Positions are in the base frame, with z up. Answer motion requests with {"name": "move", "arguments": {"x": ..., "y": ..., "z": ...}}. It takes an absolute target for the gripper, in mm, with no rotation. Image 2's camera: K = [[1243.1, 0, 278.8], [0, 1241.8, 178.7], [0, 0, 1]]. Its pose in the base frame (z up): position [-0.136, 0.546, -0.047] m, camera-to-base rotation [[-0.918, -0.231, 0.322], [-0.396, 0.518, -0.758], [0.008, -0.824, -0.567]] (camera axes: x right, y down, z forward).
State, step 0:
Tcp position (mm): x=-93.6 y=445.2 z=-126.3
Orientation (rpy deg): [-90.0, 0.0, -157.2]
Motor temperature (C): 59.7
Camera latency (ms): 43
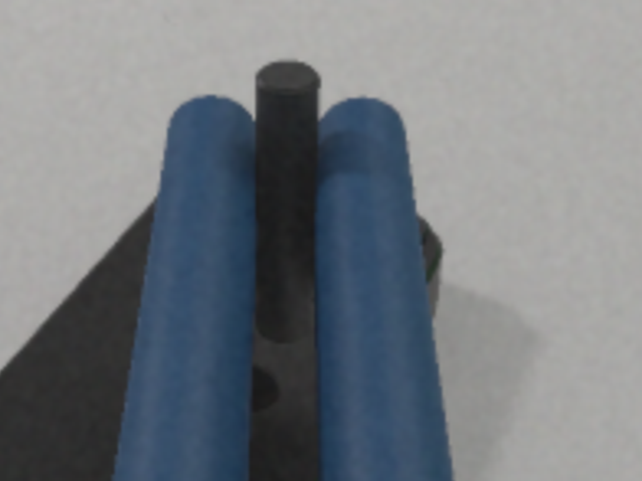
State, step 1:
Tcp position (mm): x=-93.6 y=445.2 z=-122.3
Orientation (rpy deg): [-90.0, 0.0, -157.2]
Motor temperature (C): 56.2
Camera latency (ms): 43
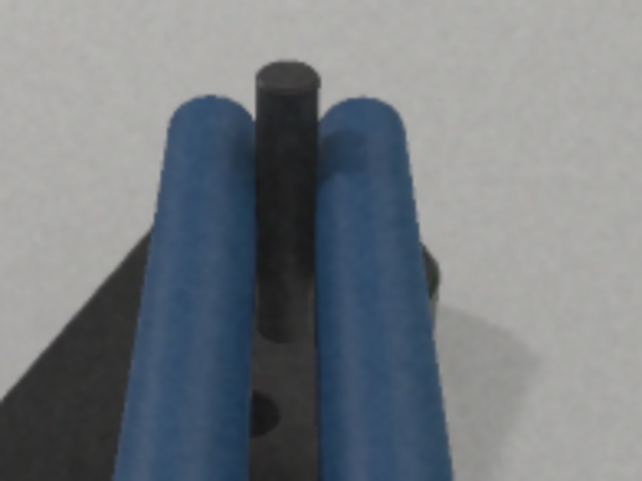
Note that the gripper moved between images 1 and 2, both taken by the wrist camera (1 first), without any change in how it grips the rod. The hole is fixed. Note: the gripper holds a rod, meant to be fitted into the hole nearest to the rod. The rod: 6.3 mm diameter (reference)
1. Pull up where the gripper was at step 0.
x=-93.6 y=445.2 z=-126.3
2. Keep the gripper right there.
{"name": "move", "arguments": {"x": -93.6, "y": 445.2, "z": -122.3}}
